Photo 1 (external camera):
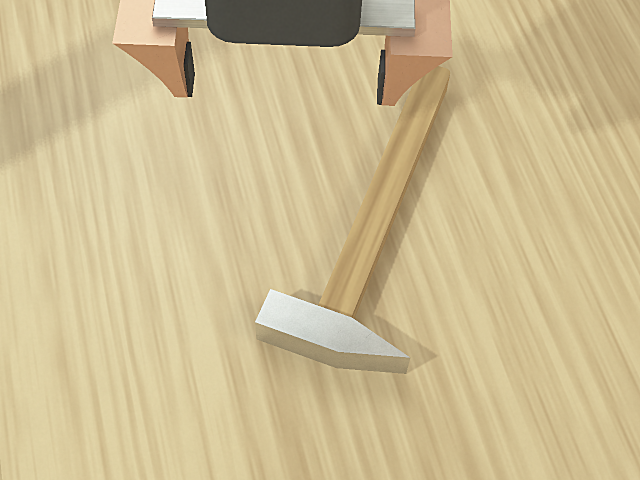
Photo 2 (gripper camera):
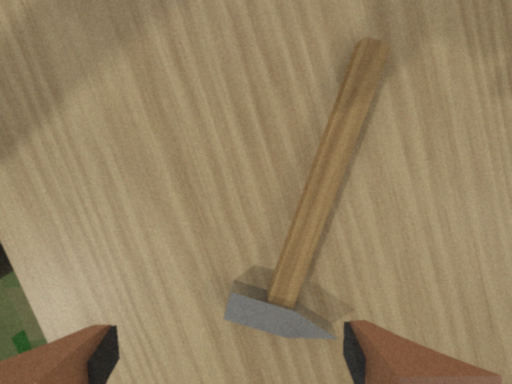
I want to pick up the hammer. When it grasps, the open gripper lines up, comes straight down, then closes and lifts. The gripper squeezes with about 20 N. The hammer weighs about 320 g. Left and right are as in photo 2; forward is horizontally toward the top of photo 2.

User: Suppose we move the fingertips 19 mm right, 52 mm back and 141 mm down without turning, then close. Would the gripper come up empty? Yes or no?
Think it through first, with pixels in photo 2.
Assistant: Open fingertips: (208, 298) and (322, 296)
Their height above the table: 10 mm
Way in: clear.
The fingers overlap it by 13 mm from their tips.
Width at the pads: 59 mm
Once gripped, the pads press on it about 20° from head-on.
Weight: about 320 g
Center of mass: (278, 295), 11 mm horizontally from the middle of where it's gripped
The pads can hold that.
Answer: No
